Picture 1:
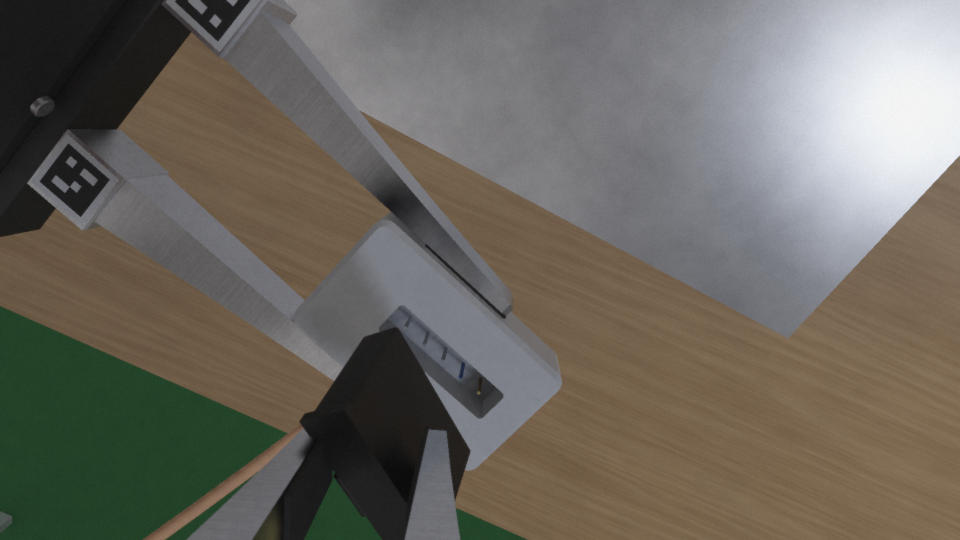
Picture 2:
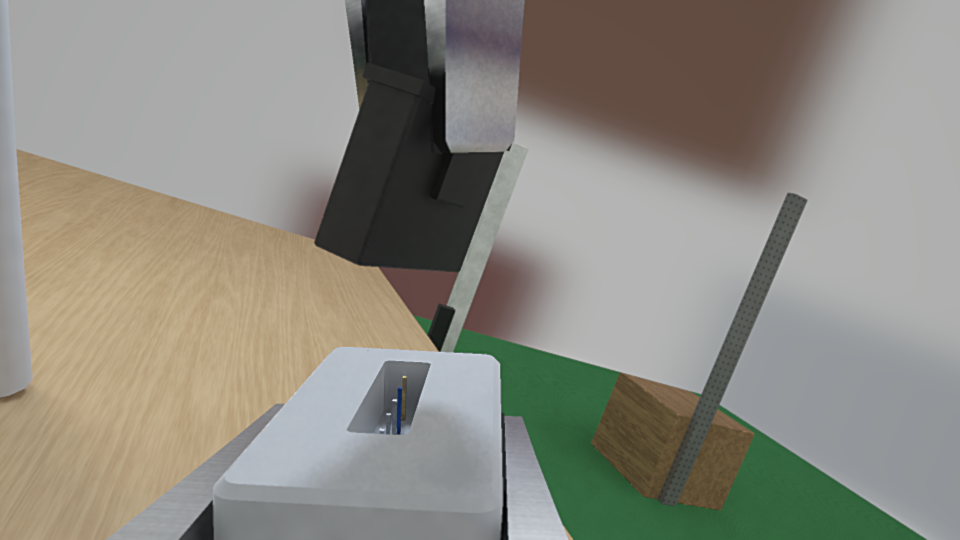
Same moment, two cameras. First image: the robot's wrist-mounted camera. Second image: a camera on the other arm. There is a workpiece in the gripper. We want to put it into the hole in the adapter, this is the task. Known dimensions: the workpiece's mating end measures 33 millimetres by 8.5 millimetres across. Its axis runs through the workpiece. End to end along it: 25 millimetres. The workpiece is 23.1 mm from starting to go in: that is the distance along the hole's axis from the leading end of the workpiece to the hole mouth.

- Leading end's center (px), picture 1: (418, 396)
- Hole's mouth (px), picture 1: (441, 363)
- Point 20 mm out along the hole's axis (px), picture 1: (431, 398)
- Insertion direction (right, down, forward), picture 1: [0.03, -0.23, 0.97]
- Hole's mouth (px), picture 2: (394, 392)
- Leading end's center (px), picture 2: (396, 260)
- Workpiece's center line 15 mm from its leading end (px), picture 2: (428, 171)
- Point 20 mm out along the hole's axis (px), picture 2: (398, 276)
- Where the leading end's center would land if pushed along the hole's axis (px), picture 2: (392, 398)
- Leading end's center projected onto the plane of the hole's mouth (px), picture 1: (432, 355)
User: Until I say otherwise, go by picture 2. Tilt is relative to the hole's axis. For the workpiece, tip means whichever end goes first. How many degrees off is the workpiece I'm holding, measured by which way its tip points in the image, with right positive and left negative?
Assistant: -17.6°
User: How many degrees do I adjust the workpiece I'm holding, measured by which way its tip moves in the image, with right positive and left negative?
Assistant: 17.6°
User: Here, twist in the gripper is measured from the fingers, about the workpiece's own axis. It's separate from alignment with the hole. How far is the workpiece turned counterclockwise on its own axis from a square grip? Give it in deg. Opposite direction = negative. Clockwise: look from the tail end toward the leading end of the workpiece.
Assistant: 30.1
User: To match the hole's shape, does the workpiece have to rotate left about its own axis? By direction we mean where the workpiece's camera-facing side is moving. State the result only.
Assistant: No
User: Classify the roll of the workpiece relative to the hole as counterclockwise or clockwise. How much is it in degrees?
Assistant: Clockwise, 23.1°
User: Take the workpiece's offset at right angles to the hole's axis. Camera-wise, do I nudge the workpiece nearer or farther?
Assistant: farther
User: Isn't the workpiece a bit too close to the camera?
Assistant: Yes
